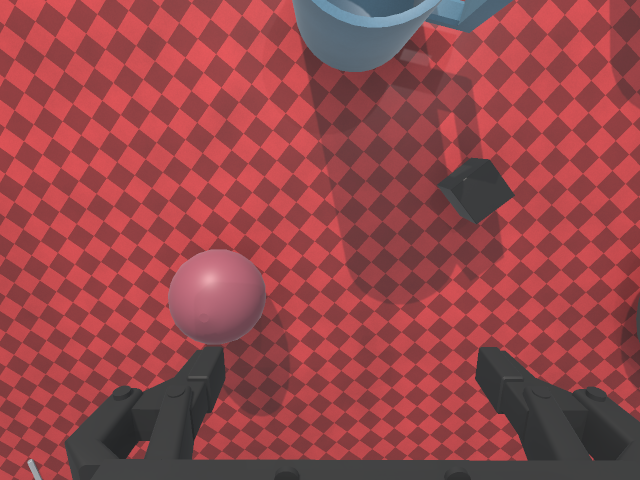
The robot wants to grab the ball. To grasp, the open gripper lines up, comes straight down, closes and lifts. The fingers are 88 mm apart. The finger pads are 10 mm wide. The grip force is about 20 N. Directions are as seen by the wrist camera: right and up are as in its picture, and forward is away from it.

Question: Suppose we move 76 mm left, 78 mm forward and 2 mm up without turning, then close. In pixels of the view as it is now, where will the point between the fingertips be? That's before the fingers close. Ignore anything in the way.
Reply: [204, 312]

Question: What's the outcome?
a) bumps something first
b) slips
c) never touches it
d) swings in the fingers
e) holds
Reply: b

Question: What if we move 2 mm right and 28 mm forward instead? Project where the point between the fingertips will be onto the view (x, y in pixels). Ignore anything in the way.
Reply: [350, 340]

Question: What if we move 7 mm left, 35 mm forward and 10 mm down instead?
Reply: [328, 358]

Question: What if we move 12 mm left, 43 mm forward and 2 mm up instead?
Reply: [318, 326]

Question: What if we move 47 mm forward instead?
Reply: [341, 329]

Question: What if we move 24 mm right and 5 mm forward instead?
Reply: [413, 358]

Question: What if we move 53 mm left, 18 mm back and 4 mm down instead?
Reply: [179, 397]

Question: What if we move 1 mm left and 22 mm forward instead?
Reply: [343, 344]

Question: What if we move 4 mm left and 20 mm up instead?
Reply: [338, 305]
